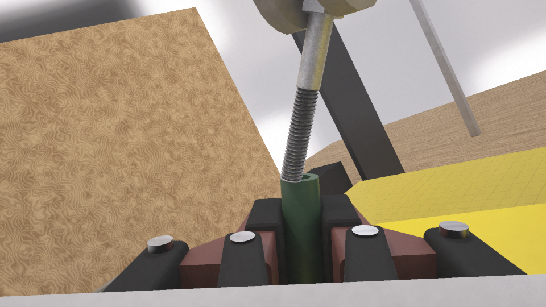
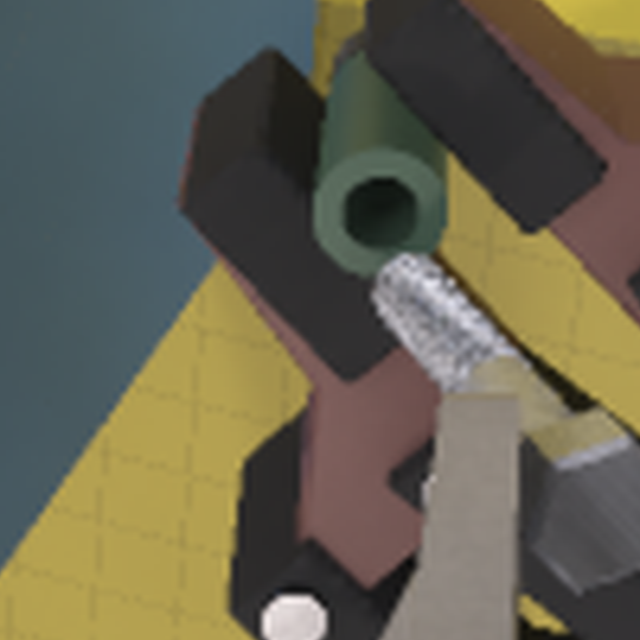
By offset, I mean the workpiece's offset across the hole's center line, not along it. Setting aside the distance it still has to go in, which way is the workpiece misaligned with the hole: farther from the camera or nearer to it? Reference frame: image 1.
Nearer

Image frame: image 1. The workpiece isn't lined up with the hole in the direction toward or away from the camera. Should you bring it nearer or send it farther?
Farther

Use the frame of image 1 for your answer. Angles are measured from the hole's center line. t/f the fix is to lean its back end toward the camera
false

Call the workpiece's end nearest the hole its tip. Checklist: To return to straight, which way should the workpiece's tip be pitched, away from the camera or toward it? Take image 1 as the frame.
The tip should be pitched 9° toward the camera.

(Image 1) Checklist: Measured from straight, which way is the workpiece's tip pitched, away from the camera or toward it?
The tip is pitched 9° away from the camera.

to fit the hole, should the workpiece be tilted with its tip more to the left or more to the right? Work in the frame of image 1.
right

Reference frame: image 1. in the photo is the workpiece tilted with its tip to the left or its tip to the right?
left

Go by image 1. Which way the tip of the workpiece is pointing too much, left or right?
It points too much to the left.

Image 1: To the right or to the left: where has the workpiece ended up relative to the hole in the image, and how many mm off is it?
To the left, 2.0 mm

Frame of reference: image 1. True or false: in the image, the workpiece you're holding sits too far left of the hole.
True

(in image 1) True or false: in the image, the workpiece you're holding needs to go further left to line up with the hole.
False
